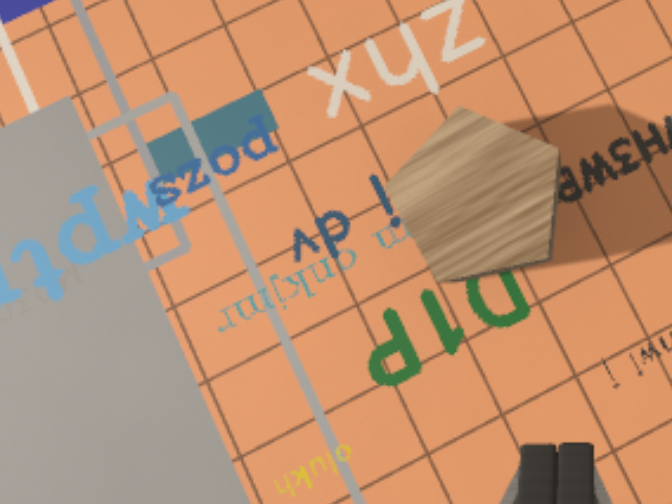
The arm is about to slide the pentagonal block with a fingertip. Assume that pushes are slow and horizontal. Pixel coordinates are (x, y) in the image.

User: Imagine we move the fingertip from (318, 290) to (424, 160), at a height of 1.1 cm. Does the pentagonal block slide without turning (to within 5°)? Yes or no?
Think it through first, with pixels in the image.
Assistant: In the image, it goes mostly up.
The center of mass is at (484, 201).
The push's line passes left of the center of mass.
Pushing up, left of the center of mass, turns it clockwise.
Answer: No
